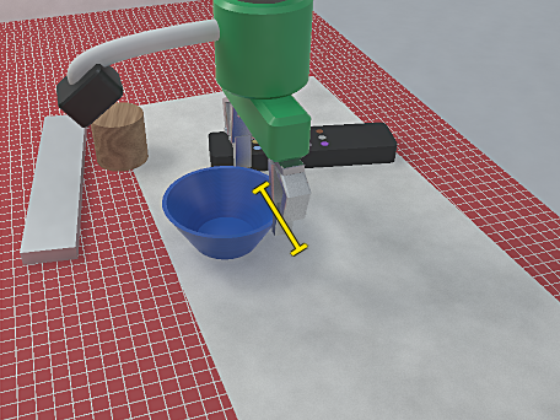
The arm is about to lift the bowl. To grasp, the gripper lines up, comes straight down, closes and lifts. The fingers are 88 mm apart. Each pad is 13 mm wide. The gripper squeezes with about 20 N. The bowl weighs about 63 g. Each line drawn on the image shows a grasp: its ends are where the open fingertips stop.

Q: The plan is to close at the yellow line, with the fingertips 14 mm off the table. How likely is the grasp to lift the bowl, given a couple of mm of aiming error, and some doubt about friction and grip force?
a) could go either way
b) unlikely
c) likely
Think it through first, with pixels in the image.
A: Open fingertips: (260, 187) and (299, 249)
Way in: clear.
The fingers overlap it by 25 mm from their tips.
They meet a corner or a slope.
That's too steep for friction to hold.
Answer: b
